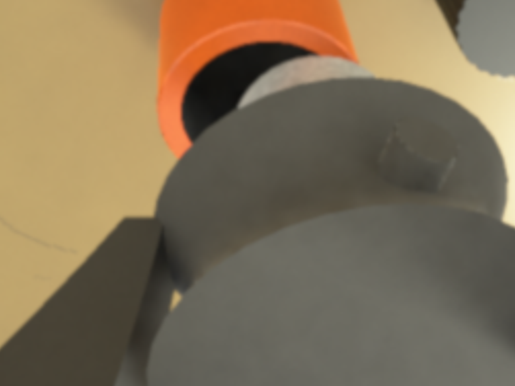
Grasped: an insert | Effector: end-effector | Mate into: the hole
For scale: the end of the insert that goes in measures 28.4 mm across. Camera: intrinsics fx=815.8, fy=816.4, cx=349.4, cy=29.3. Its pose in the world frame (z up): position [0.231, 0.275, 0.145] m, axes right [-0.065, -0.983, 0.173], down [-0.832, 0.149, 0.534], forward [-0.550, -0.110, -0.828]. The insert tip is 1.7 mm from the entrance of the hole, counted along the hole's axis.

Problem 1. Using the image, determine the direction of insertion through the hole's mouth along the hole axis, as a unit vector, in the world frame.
[0.00, 0.00, -1.00]

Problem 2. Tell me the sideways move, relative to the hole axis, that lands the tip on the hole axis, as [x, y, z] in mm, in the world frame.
[2.3, 8.4, 0.0]

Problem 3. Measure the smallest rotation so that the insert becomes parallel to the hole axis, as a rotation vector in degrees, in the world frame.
[0, 0, 0]

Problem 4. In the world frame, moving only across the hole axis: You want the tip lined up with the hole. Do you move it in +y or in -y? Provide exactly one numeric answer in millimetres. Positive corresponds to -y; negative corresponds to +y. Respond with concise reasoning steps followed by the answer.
Move right ≈ -8.3 mm, along [0.03, -1.00, 0.00]
Move away from the camera ≈ -2.5 mm, along [-1.00, -0.03, 0.00]
y: -8.3 × -1.0 + -2.5 × -0.03 = 8.4 mm
Answer: -8.4

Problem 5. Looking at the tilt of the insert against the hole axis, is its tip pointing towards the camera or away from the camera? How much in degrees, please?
0 degrees

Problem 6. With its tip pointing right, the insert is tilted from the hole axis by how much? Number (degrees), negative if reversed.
0

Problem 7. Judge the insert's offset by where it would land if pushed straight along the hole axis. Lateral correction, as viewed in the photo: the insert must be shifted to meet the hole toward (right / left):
Left

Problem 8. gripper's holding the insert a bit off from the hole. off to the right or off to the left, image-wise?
to the right

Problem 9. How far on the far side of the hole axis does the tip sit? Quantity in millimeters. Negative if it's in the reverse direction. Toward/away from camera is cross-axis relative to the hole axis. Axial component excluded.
2.5

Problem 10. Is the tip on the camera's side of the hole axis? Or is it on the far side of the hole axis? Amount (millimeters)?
Far side, 2.5 mm

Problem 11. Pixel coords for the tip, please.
(313,118)

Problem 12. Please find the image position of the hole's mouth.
(264,109)

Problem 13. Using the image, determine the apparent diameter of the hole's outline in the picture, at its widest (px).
166 px

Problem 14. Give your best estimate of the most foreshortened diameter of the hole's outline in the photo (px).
130 px

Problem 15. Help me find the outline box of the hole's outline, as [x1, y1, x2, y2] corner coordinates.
[180, 41, 345, 172]

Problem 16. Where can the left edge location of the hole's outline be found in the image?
(182,125)

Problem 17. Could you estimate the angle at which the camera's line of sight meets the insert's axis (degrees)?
39 degrees

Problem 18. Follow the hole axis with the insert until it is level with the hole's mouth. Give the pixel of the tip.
(312,112)
